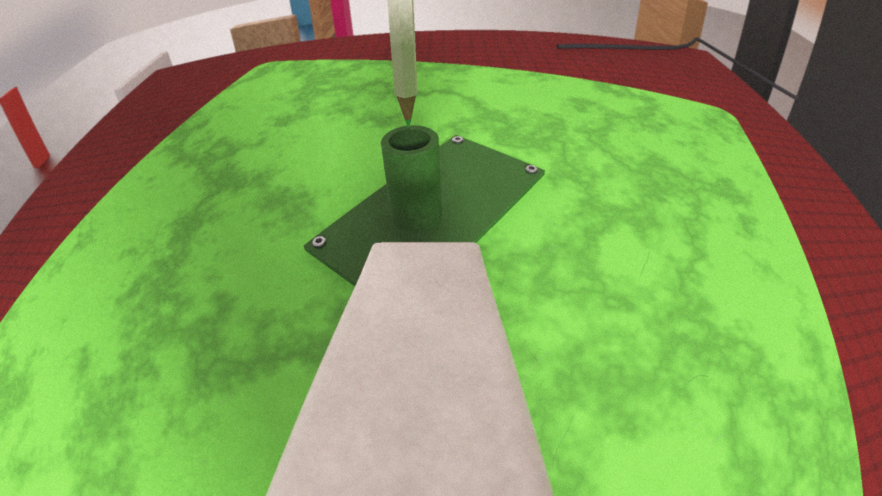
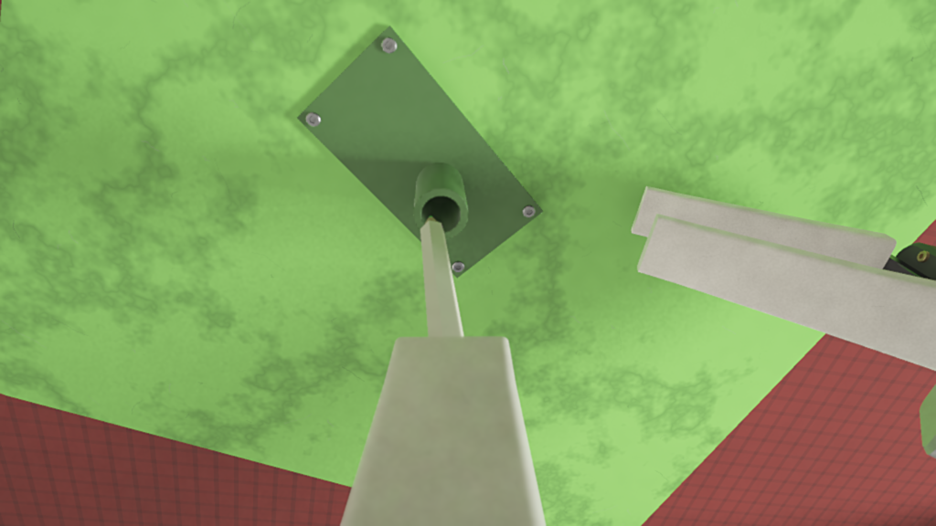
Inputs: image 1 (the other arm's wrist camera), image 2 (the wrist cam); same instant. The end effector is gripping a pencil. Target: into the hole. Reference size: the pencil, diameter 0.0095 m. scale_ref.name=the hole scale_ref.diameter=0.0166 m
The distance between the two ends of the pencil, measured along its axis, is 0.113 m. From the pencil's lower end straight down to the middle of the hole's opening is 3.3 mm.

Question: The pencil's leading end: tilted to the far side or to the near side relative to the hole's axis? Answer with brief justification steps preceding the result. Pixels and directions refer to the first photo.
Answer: If it were straight, the pencil would be seen about 61° from end-on
It's seen about 58° from end-on
Its tail end leans 61 - 58 = 3° to the near side, so its leading end points to the far side
Final answer: Far side
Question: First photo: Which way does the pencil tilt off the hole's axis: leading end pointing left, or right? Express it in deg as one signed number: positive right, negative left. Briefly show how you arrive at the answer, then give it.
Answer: Leading end at (408, 126)
50 mm back along its center line: (401, 8)
If it were straight, that would be at (398, 6)
The difference has a component of 2.5 px right
At about 2.91 px/mm, that's 2.5 / 2.91 = 0.9 mm
Its tail end leans asin(0.9 / 50) = 1° that way, so its leading end points left
Final answer: -1
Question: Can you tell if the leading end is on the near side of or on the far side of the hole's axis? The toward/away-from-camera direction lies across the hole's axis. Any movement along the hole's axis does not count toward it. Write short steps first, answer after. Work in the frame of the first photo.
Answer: The first photo: leading end at (408, 126), hole at (409, 139)
The second photo: leading end at (430, 217), hole at (441, 214)
Let g be the gap along the axis, d the offset away from the first photo's camera, and s the offset to the right in the first photo
s ≈ 0.0 mm
In the first photo it looks 5.1 mm out along the axis: 0.86 g + 0.52 d = 5.1
In the second photo it looks -4.4 mm across the axis (right is positive): -0.99 d + 0.11 s = -4.4
Solving: g = 3.2 mm, d = 4.4 mm
Final answer: Far side
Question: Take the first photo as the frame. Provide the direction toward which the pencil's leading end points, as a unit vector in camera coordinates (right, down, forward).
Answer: [0.01, 0.66, 0.75]
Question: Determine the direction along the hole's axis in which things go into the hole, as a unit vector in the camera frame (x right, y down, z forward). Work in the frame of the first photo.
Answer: [0.03, 0.69, 0.72]
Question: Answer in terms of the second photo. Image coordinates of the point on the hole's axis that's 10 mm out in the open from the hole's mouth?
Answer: (441, 223)
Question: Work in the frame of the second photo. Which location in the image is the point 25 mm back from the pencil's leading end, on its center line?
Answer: (433, 240)
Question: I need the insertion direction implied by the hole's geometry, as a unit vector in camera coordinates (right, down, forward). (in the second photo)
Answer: [-0.07, -0.45, 0.89]
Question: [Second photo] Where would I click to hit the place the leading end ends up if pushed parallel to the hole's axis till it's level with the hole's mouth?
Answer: (430, 214)
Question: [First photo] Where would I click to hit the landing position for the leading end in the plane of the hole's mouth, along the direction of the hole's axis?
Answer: (409, 133)
